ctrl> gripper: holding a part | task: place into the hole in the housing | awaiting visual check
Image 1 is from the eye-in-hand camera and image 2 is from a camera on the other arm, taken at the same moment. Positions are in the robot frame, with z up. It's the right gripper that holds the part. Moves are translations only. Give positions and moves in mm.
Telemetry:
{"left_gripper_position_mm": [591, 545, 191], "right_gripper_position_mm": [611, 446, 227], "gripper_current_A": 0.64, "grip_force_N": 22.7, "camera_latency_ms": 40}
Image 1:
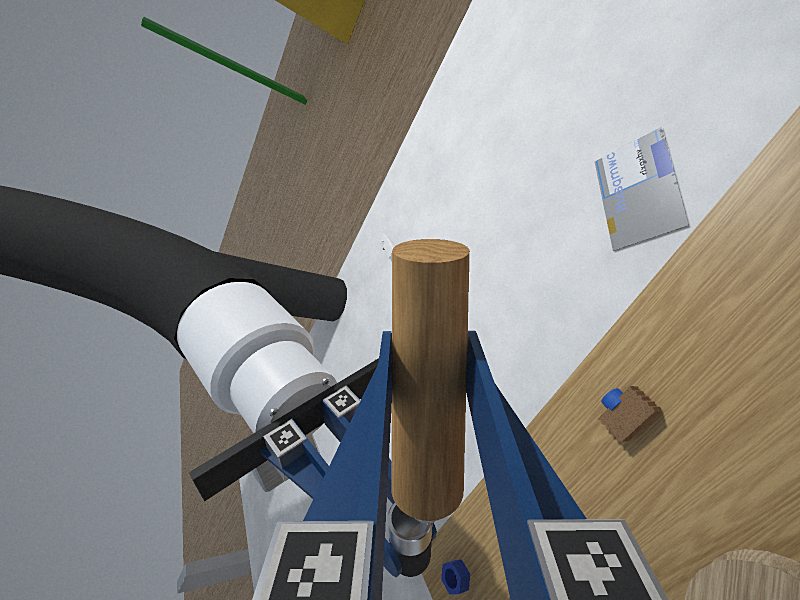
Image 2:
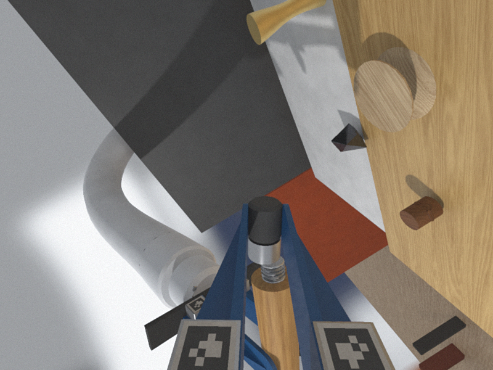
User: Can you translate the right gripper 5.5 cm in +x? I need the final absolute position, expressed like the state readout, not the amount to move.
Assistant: [666, 446, 227]
